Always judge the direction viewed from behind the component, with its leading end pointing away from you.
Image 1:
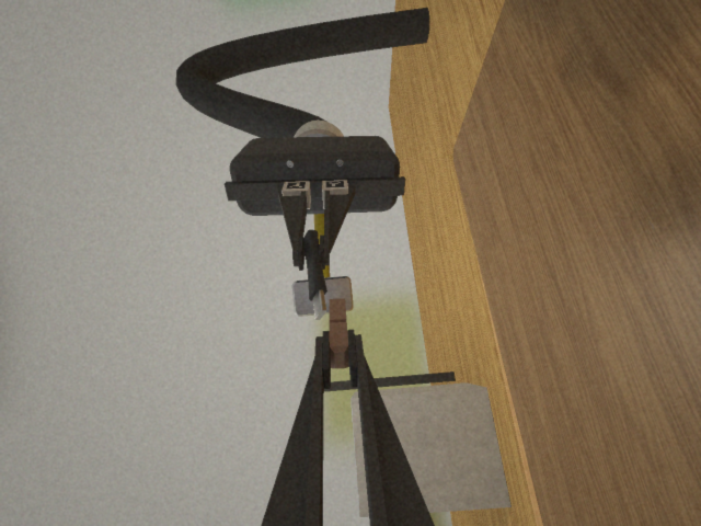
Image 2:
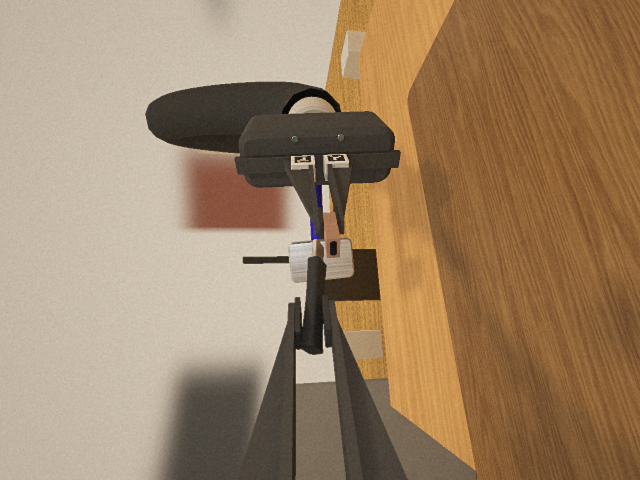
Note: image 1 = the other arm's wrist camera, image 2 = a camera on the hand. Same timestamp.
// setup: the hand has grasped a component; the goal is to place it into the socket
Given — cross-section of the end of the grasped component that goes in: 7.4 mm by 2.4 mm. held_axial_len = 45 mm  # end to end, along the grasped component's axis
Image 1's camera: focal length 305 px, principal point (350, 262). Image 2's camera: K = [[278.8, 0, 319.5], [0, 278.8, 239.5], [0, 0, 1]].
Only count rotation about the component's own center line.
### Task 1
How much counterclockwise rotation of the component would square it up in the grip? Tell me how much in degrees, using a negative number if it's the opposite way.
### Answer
-27.6
